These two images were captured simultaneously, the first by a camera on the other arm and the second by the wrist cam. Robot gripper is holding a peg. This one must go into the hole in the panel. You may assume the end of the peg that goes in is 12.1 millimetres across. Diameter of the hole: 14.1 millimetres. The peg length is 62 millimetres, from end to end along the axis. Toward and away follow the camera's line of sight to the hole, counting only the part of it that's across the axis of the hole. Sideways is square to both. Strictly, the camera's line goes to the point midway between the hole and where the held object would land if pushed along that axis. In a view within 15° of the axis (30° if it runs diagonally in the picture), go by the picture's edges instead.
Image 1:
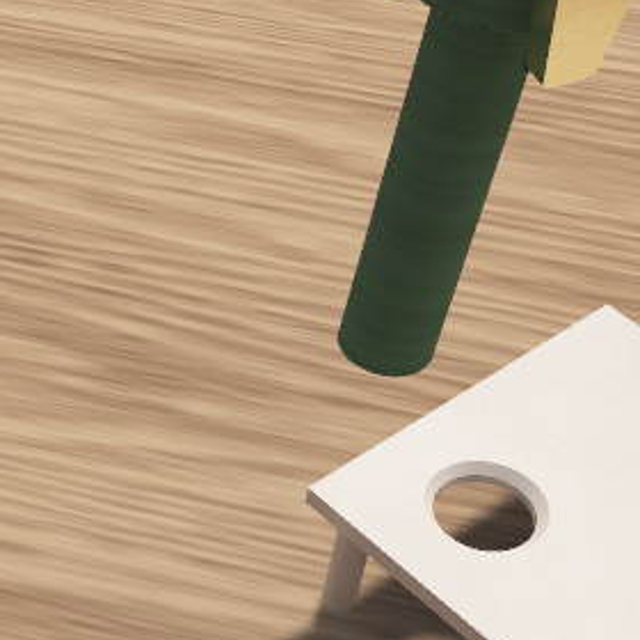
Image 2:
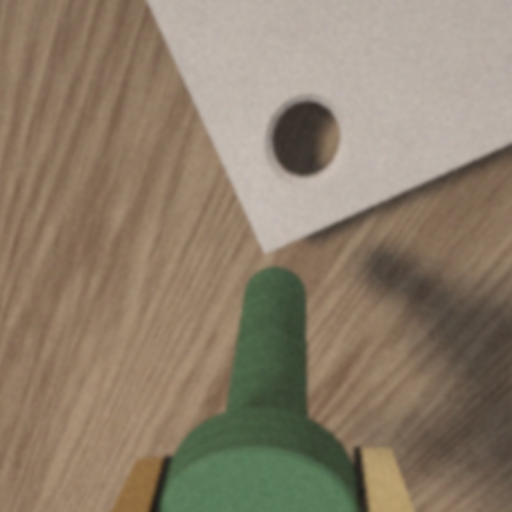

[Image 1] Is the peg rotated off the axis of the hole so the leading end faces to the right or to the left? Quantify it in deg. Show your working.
Leading end at x=385, y=343
30 mm back along its center line: x=445, y=151
If it were straight, that would be at x=431, y=154
The difference has a component of 12.1 px to the right
At about 8.9 px/mm, that's 12.1 / 8.9 = 1.4 mm
Its rear end leans asin(1.4 / 30) = 3° that way, so its leading end points to the left
So: Left, 3°
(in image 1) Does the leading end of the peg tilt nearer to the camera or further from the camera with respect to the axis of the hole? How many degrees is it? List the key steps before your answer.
Leading end at x=385, y=343
30 mm back along its center line: x=445, y=151
If it were straight, that would be at x=431, y=154
The difference has a component of 6.3 px further from the camera
At about 5.43 px/mm, that's 6.3 / 5.43 = 1.2 mm
Its rear end leans asin(1.2 / 30) = 2° that way, so its leading end points nearer to the camera
So: Nearer, 2°
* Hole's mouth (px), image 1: x=486, y=505
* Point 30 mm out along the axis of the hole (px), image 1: x=538, y=347
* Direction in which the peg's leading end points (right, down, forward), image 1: [-0.03, 0.67, 0.75]
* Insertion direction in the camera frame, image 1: [0.02, 0.65, 0.76]
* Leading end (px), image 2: x=274, y=297
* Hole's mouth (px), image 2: x=306, y=143
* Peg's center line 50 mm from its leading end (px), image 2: x=263, y=464
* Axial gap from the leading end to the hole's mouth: 29.2 mm
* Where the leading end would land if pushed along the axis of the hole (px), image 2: x=277, y=233
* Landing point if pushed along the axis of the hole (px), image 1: x=347, y=497
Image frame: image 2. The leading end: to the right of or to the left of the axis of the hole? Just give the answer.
Left
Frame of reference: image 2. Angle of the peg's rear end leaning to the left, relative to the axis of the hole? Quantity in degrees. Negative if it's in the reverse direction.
0
